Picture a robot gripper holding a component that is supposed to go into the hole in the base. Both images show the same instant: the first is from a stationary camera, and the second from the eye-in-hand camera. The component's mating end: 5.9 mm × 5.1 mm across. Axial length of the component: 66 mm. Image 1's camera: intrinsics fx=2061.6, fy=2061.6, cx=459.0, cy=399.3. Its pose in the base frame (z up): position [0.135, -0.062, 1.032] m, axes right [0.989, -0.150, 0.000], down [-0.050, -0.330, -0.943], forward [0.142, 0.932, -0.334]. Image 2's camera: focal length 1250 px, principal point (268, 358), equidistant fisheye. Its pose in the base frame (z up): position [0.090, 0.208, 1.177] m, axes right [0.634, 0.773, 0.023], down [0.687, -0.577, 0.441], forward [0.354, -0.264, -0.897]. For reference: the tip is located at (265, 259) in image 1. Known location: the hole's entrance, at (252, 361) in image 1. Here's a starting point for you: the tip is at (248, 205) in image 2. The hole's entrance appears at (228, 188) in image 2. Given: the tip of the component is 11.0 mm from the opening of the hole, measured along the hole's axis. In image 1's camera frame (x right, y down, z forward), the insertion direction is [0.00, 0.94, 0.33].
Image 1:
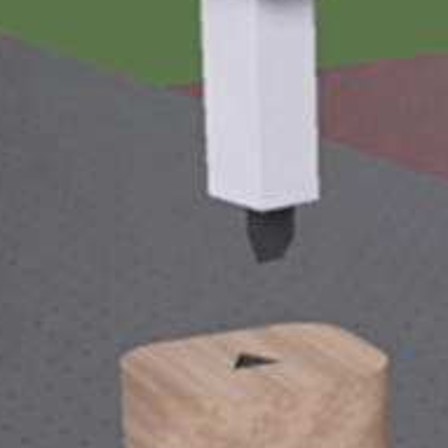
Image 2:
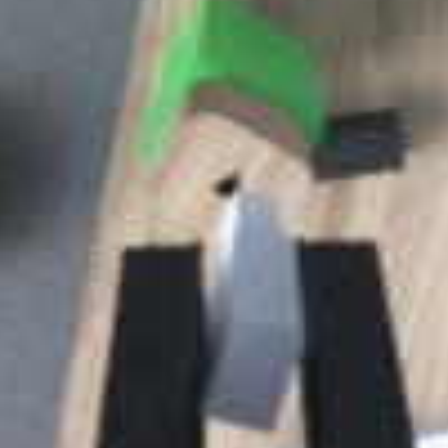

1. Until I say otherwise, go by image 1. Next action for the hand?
Turn the component 14° clockwise, as seen from its tail end. Move the component 0.18 cm left and 0.32 cm towards the camera. Then guide it straight in.
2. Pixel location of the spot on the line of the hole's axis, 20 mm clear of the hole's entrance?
(246, 189)
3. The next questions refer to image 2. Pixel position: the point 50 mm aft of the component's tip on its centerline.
(251, 323)
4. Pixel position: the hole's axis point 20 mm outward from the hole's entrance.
(227, 225)
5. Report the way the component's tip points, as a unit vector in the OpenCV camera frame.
[-0.02, -0.44, 0.90]
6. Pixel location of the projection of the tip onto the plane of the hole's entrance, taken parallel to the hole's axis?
(248, 185)
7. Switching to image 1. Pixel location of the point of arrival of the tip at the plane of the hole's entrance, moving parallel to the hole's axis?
(268, 352)
